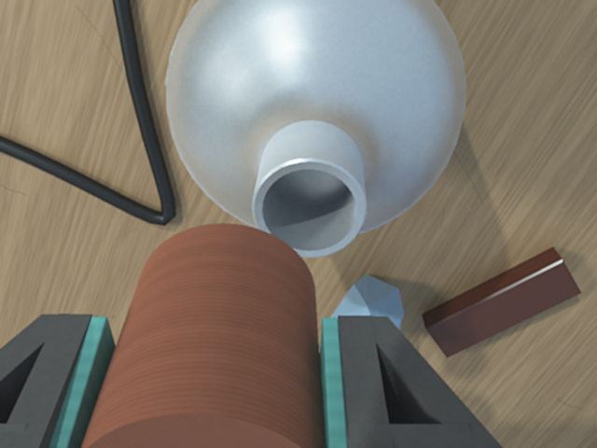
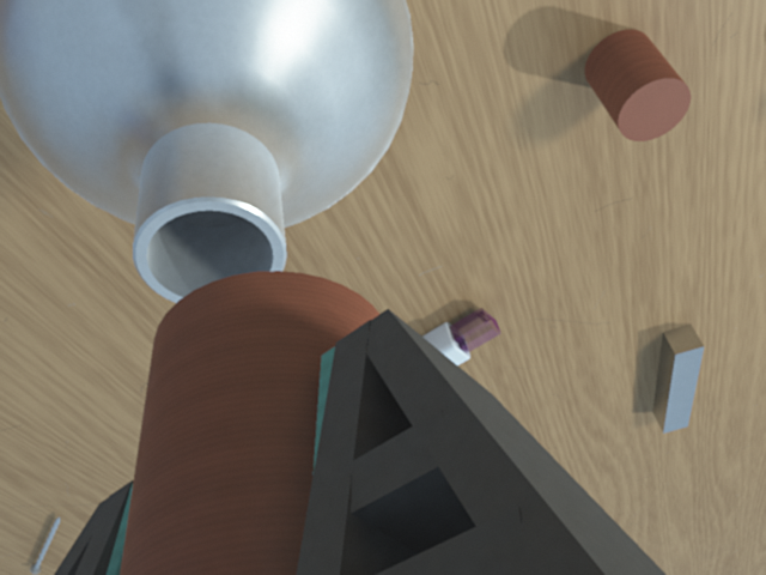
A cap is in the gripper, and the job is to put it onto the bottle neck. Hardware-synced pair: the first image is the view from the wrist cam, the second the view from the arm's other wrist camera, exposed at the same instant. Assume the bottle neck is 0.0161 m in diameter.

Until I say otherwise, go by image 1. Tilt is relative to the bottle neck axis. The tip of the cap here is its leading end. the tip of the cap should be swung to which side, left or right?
right
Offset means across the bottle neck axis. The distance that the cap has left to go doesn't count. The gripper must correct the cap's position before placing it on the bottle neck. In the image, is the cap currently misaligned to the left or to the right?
To the left
